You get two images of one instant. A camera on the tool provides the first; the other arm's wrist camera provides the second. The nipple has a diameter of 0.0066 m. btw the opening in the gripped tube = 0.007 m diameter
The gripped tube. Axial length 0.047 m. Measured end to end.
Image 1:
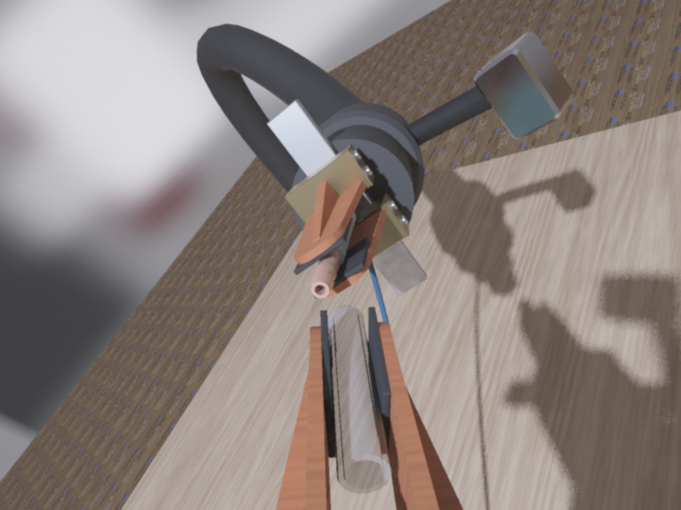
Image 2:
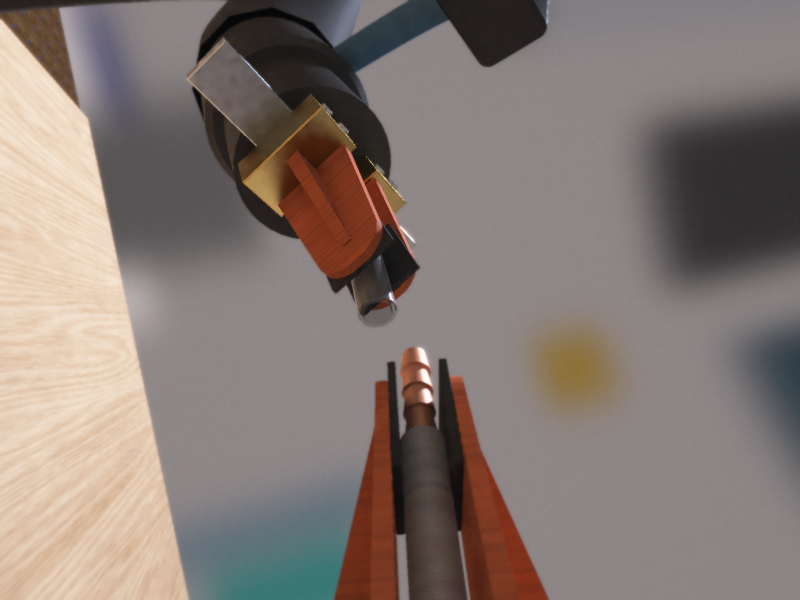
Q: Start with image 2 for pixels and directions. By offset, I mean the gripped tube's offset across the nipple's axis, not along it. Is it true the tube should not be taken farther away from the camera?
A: No

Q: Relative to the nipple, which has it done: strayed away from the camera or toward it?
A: toward

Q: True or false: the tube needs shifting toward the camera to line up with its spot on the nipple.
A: False

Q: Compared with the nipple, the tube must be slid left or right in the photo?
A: Right

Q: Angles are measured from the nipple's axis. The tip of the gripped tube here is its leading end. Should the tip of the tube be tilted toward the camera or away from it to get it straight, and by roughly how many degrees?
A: Toward the camera, 6°

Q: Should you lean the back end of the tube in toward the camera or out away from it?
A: away

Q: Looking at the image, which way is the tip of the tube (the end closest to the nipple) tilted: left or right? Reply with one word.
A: right

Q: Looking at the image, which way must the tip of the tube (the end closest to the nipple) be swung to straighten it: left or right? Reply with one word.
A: left
